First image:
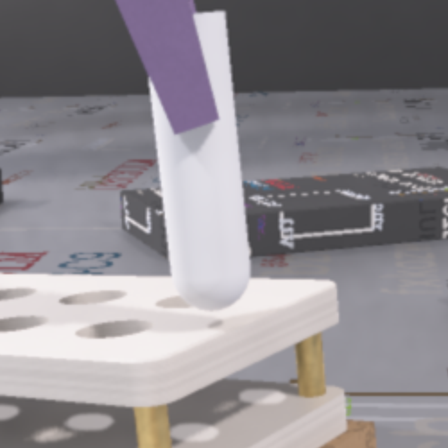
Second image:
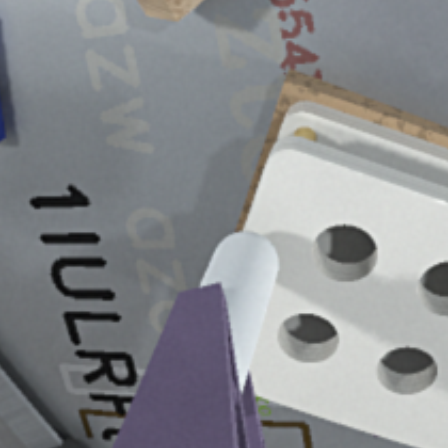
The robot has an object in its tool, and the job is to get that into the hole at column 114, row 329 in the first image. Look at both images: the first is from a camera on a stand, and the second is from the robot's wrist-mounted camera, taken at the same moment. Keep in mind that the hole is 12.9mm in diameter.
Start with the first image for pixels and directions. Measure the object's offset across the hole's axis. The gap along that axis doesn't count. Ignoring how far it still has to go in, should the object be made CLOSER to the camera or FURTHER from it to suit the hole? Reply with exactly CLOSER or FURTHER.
FURTHER
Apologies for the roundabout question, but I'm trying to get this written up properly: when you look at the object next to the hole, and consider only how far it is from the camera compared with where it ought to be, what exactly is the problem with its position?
It's too close to the camera
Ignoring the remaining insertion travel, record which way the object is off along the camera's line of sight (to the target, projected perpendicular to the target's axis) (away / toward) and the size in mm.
Toward, 7.3 mm
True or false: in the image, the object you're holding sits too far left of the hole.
False
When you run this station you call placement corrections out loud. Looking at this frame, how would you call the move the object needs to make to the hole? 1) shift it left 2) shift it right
1
